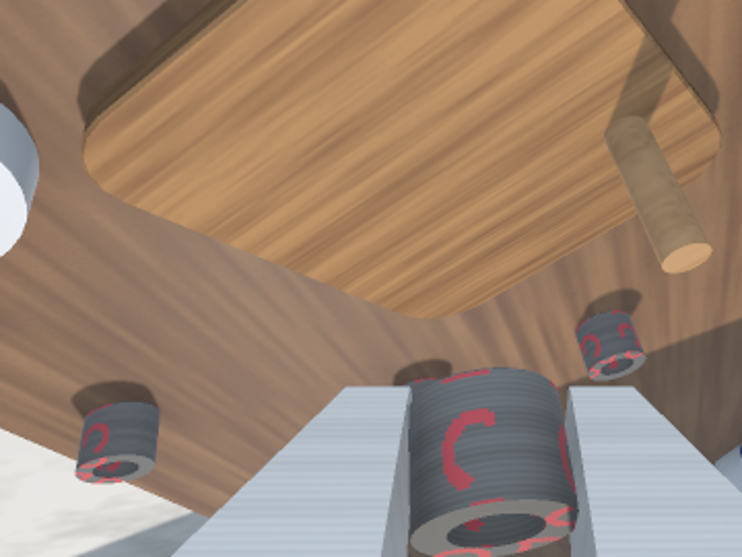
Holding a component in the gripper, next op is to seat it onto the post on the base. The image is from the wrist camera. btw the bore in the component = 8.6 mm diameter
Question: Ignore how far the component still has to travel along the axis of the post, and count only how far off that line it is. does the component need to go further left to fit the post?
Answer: no
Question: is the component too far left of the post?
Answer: yes
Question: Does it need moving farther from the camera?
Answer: Yes.
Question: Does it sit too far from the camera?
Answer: No.
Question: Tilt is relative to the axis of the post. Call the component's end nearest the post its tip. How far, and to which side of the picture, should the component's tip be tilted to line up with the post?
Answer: 6° to the left
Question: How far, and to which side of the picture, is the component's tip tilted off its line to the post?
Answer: 6° to the right
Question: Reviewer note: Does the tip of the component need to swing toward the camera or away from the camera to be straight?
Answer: The tip needs to swing 5° toward the camera.
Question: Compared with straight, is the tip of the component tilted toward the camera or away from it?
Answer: The tip is tilted 5° away from the camera.
